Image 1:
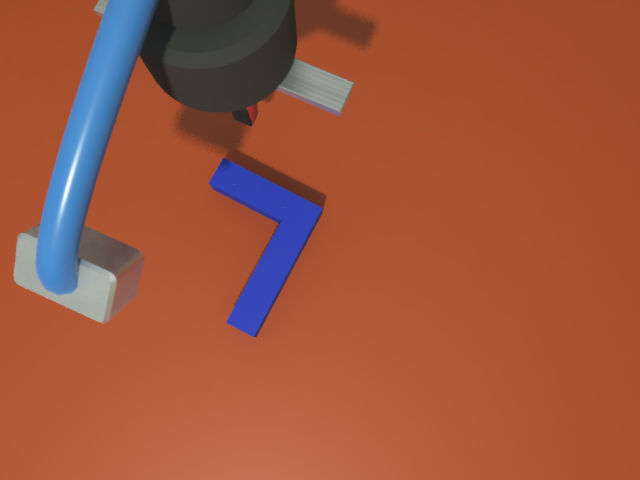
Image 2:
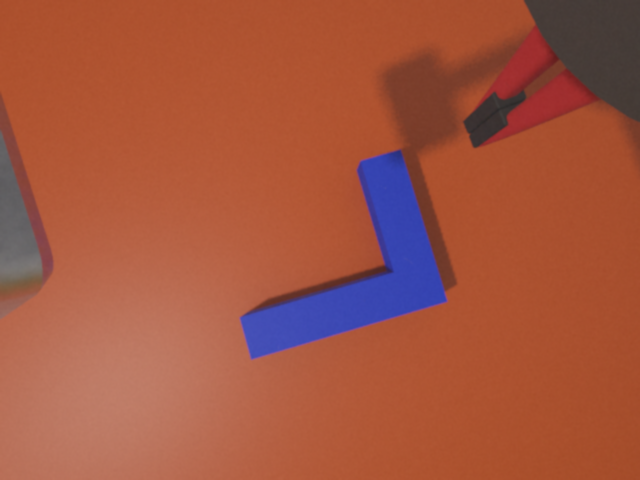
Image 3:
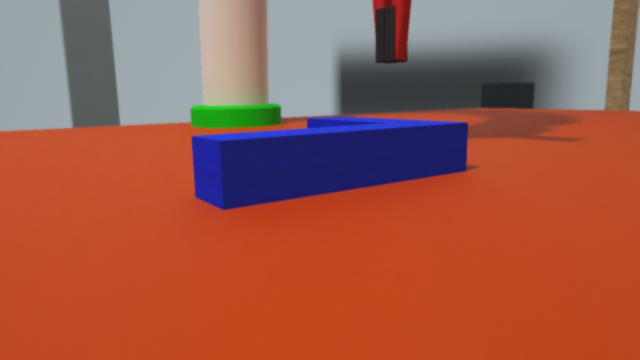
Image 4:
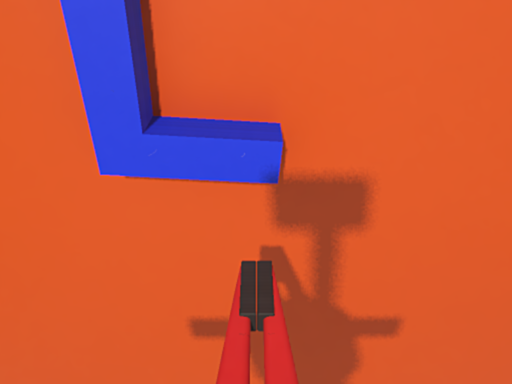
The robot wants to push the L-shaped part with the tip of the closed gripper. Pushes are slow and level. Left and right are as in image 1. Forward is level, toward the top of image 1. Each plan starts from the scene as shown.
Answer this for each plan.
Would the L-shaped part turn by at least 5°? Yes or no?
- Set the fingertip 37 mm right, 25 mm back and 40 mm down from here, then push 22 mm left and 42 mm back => No
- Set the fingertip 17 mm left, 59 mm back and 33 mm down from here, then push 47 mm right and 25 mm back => No
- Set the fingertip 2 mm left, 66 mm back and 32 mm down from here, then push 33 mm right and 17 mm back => No
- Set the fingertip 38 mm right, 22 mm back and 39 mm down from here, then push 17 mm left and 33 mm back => No
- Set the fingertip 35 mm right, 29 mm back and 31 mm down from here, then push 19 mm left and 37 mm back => No
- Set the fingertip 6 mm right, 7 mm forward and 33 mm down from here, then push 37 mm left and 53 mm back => Yes
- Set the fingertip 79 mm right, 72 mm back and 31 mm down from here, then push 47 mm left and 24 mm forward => Yes
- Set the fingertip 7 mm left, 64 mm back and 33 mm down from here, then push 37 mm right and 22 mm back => No
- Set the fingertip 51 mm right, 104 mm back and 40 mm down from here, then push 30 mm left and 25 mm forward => No
